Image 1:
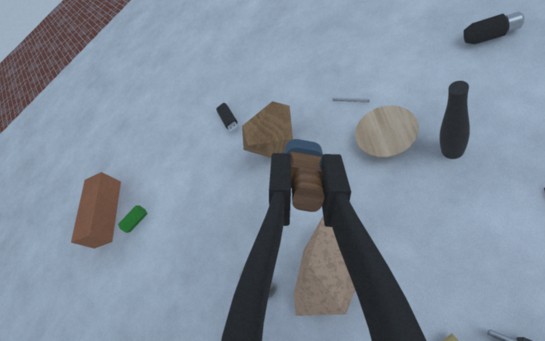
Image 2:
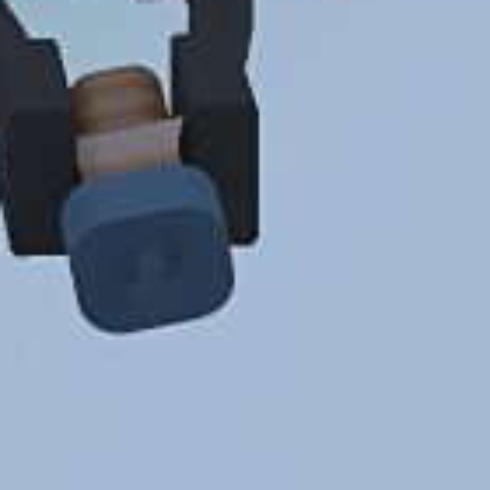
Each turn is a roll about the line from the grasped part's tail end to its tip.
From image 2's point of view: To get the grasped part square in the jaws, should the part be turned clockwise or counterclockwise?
clockwise

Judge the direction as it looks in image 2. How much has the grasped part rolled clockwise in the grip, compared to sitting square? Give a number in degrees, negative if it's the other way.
-10

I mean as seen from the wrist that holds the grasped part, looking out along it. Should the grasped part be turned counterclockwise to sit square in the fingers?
yes
